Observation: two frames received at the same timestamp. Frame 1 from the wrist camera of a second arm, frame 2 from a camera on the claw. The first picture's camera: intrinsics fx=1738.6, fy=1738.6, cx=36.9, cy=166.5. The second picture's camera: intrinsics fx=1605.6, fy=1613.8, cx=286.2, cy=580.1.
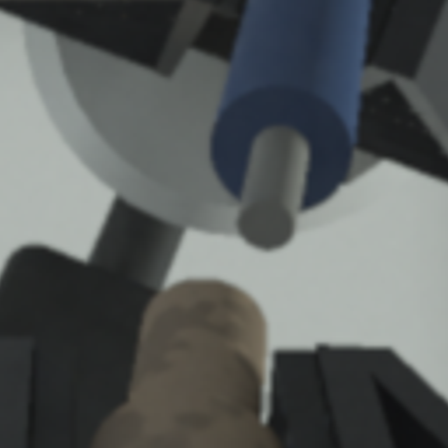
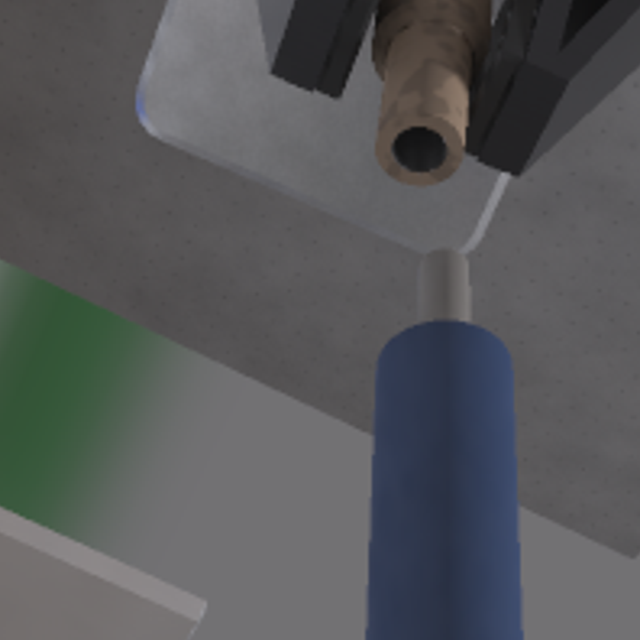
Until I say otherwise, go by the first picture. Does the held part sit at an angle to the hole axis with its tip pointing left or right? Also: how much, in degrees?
3° left
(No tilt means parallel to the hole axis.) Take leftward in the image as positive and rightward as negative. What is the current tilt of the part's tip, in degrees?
3°
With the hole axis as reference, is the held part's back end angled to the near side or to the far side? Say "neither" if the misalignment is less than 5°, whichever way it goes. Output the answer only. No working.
neither
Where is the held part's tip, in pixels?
[266, 226]
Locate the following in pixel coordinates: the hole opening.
[205, 331]
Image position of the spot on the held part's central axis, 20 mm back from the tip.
[289, 102]
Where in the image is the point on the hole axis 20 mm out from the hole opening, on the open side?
[224, 174]
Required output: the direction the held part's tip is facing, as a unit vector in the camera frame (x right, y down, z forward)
[-0.20, 0.43, -0.88]
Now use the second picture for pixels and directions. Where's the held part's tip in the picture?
[444, 266]
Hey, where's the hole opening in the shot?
[419, 150]
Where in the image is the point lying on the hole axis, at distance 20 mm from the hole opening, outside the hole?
[401, 318]
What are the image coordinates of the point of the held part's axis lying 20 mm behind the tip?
[444, 458]
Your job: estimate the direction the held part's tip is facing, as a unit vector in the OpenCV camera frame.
[0.06, -0.79, 0.62]
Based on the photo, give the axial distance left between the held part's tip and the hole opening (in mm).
12.6
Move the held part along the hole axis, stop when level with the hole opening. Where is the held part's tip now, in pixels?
[453, 164]
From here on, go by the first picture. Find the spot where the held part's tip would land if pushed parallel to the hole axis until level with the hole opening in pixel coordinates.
[258, 331]
